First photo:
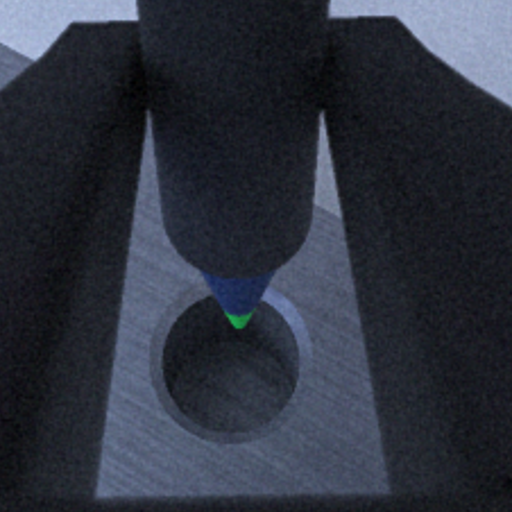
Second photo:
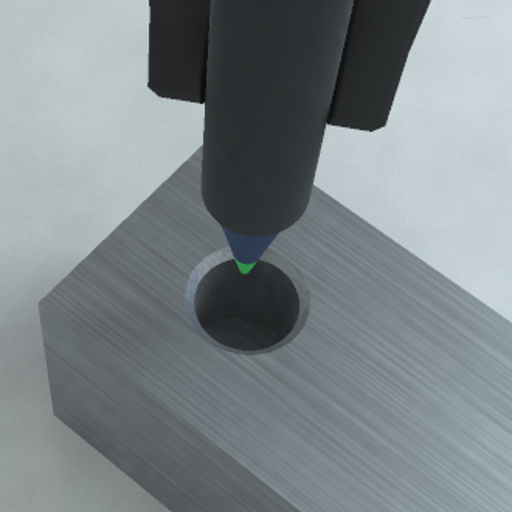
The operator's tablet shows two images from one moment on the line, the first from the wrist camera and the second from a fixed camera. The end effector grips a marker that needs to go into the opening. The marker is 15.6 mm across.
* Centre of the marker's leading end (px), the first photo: (239, 322)
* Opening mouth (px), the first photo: (230, 356)
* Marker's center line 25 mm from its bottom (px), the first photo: (237, 224)
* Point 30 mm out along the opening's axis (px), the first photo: (228, 276)
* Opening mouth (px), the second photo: (247, 298)
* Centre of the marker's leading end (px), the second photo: (244, 269)
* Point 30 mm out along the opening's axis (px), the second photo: (262, 201)
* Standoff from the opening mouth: 11 mm
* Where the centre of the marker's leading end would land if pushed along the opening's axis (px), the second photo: (240, 302)
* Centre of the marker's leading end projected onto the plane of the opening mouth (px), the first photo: (239, 349)
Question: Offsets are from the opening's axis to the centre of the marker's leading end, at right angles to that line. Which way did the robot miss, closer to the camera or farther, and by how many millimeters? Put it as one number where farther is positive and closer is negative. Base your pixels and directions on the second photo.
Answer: -1 mm
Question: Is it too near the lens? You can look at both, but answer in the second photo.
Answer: Yes
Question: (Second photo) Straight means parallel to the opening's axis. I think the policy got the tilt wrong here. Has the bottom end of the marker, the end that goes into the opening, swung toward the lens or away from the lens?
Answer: away
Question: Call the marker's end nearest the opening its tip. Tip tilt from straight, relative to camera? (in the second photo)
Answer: 6° away from the camera.
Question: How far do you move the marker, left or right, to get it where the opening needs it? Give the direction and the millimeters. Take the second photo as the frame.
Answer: 1 mm right
